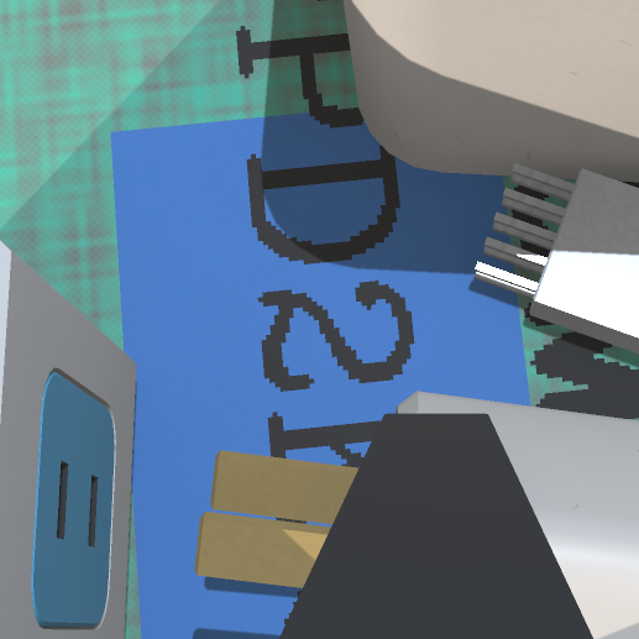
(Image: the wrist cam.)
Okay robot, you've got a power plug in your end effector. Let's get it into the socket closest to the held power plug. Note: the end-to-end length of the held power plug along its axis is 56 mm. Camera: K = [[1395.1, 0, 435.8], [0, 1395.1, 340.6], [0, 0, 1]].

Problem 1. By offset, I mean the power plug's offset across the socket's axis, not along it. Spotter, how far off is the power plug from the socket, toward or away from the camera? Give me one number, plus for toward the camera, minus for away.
+5.9 mm

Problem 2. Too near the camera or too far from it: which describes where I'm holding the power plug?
Too near the camera.

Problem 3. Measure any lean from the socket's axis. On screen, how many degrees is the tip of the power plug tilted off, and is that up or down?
7°, up

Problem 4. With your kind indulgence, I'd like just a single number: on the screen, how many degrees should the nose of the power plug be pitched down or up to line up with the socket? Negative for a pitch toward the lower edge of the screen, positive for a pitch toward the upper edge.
-7°

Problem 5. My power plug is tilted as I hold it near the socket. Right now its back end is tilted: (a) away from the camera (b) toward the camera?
a
